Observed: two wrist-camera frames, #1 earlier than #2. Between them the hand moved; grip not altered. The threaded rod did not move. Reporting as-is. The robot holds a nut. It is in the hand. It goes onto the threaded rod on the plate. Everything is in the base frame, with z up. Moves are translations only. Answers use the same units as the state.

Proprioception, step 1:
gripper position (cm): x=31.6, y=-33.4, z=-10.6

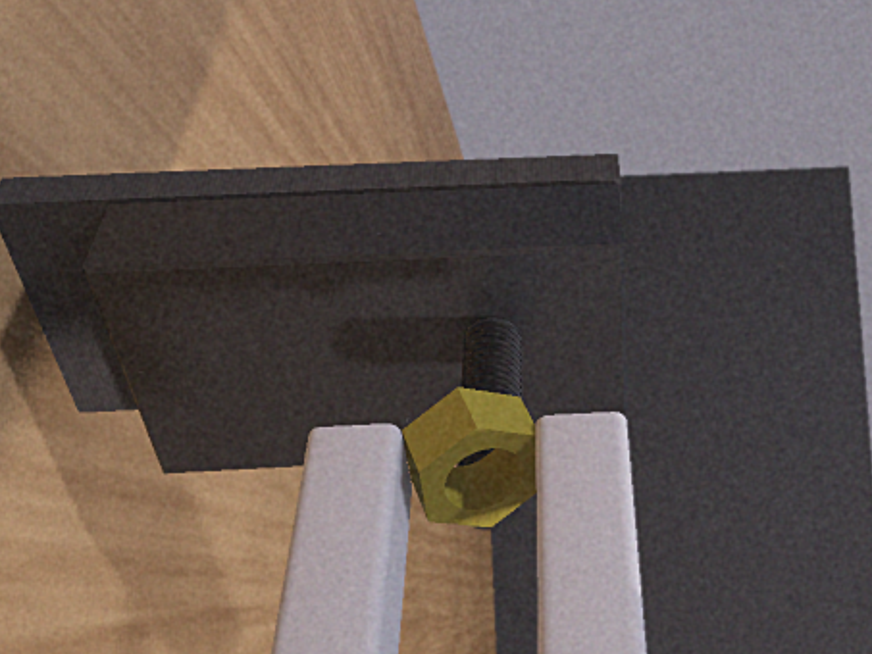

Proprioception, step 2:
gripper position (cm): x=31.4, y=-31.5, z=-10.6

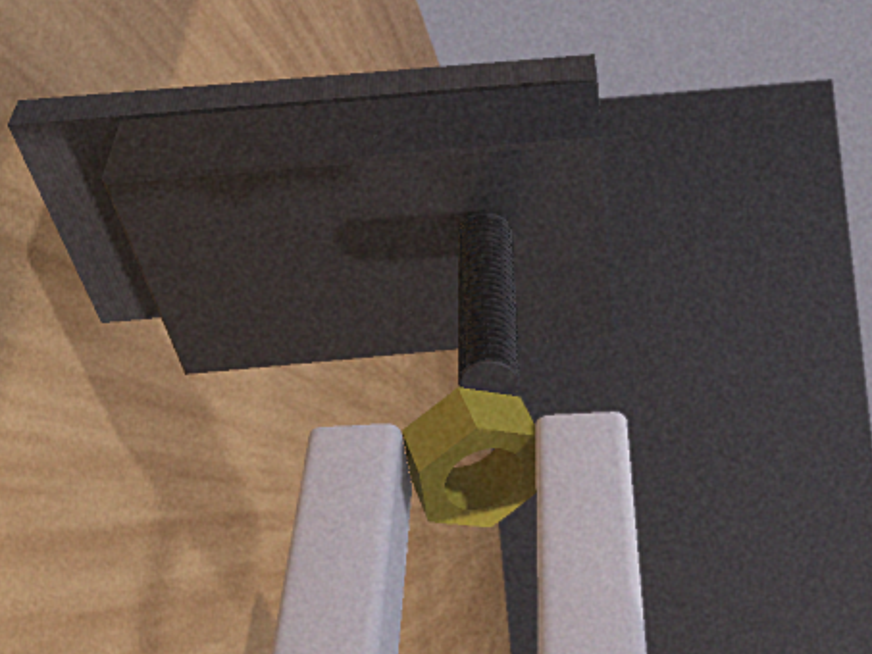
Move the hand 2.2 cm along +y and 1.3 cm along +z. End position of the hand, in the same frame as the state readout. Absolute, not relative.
x=31.4, y=-29.3, z=-9.3
